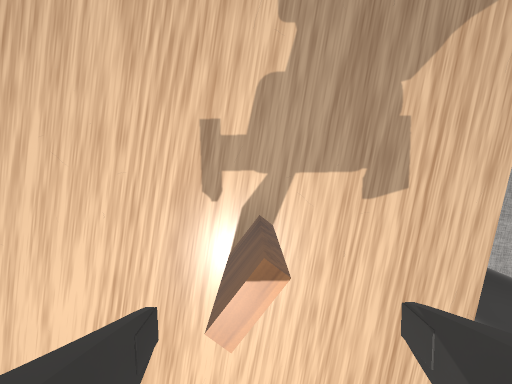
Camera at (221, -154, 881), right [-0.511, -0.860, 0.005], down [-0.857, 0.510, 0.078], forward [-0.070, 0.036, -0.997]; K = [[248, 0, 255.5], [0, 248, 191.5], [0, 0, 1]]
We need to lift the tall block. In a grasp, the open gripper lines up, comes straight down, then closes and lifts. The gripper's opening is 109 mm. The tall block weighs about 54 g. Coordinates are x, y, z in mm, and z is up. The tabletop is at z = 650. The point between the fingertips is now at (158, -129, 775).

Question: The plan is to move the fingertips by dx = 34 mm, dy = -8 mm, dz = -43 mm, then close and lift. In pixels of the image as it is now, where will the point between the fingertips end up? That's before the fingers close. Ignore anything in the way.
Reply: (255, 227)

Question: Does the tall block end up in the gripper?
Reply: Yes

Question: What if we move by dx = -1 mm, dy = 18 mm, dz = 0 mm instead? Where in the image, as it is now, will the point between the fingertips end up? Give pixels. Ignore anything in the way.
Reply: (245, 342)

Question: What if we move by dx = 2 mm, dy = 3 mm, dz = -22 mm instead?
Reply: (269, 296)

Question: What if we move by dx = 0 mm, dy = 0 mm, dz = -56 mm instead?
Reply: (271, 271)

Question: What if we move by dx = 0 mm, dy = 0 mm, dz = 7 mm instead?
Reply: (281, 330)

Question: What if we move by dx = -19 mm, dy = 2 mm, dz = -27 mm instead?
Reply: (288, 322)

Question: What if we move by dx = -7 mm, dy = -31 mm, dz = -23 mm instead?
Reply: (331, 277)
